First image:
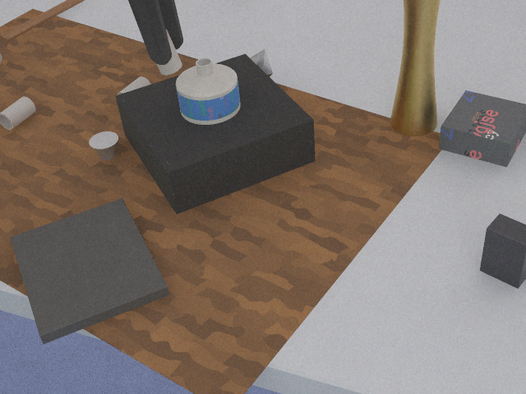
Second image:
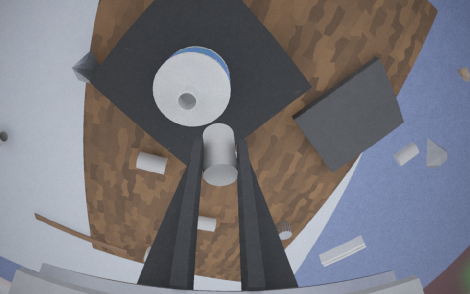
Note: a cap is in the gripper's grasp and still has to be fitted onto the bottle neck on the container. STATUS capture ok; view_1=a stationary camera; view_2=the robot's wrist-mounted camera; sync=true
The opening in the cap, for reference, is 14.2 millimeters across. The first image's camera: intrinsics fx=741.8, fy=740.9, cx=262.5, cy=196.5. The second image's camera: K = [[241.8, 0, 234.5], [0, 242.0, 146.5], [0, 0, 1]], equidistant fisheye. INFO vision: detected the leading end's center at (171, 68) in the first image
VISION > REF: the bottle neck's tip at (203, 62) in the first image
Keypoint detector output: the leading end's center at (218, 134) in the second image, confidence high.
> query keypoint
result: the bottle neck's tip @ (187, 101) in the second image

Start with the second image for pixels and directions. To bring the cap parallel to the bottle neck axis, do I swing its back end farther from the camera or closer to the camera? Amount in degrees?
11° closer

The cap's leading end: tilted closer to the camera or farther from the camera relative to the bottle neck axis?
closer

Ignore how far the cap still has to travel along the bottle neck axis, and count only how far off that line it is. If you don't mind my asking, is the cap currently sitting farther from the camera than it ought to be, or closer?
farther

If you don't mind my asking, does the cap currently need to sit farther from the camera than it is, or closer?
closer

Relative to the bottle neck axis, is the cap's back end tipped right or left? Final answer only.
right

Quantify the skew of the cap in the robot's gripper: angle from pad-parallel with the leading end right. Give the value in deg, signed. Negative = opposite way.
-4
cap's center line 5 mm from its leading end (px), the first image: (168, 63)
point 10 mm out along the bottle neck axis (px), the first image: (202, 50)
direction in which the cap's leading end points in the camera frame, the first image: [0.30, 0.72, 0.63]
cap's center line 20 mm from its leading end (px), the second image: (219, 160)
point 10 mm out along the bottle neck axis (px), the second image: (184, 108)
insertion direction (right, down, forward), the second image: [-0.03, -0.54, 0.84]
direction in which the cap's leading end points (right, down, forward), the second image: [-0.09, -0.71, 0.70]
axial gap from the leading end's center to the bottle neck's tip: 3 mm
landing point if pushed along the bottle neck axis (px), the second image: (218, 132)
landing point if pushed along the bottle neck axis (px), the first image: (172, 71)
